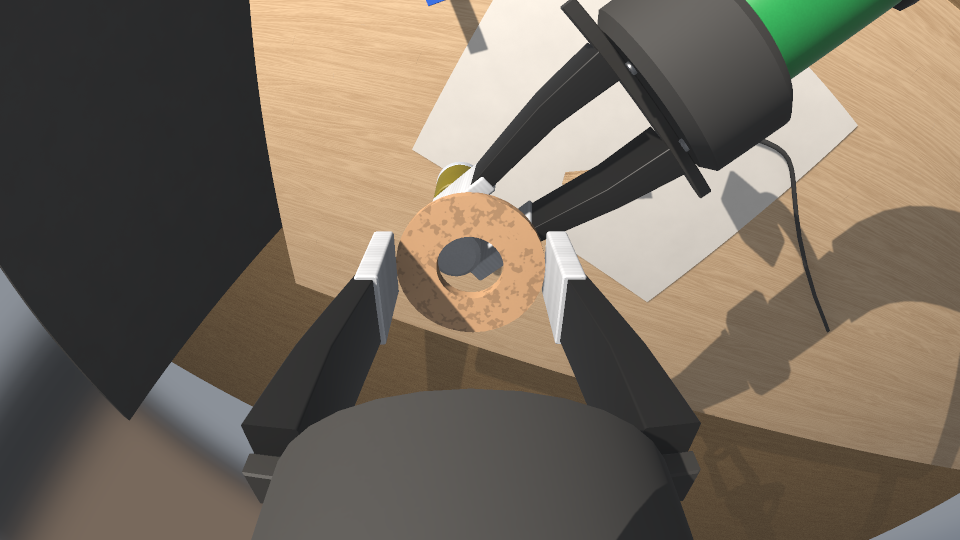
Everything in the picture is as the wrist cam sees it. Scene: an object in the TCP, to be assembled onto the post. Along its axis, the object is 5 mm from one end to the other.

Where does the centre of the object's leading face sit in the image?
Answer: (470, 262)
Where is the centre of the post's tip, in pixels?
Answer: (455, 256)
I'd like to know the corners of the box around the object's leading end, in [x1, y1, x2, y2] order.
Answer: [399, 192, 543, 325]
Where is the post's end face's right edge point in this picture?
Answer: (475, 257)
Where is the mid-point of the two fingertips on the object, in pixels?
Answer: (470, 262)
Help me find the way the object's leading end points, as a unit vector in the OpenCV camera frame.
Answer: [0.04, -0.42, 0.91]
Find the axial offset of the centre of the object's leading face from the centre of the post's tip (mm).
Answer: 11.5 mm
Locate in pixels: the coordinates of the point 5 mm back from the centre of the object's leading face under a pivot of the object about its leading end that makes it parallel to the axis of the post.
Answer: (470, 269)
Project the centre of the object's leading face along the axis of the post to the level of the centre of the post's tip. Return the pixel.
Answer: (470, 249)
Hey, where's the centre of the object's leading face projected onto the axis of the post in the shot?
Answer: (454, 270)
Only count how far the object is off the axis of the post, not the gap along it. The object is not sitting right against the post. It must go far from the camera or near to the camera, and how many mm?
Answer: Far from the camera, by 3.6 mm.
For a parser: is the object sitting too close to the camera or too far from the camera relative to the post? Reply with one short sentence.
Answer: It is too close to the camera.
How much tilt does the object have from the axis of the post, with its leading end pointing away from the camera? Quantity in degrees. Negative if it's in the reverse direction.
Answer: 4
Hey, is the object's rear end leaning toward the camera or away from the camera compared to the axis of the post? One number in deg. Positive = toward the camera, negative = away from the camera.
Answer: 4
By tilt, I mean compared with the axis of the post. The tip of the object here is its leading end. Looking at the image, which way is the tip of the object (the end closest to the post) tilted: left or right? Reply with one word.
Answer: right
